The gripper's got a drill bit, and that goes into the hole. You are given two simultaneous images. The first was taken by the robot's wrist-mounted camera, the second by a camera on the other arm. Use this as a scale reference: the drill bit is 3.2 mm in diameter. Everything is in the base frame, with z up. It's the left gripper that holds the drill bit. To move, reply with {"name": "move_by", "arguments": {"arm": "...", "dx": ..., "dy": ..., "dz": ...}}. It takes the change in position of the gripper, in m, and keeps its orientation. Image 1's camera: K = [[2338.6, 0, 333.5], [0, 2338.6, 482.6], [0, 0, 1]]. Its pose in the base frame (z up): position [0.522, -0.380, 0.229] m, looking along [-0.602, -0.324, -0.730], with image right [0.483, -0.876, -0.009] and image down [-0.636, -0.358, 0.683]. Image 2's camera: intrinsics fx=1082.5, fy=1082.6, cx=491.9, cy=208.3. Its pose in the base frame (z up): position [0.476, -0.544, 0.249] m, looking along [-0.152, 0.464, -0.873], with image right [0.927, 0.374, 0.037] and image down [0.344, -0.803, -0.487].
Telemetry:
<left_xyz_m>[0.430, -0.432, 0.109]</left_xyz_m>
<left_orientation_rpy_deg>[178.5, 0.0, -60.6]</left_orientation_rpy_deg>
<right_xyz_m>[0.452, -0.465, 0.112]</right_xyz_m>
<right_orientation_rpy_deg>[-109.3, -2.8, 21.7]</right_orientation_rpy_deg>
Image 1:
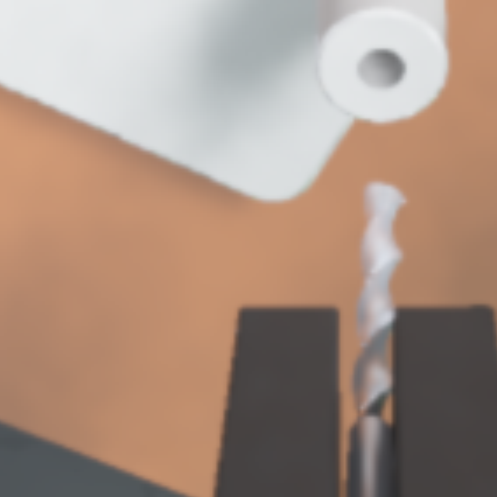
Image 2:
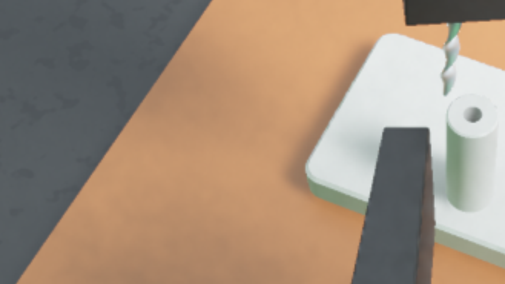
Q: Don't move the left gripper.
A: {"name": "move_by", "arguments": {"arm": "left", "dx": 0.000, "dy": 0.000, "dz": 0.000}}
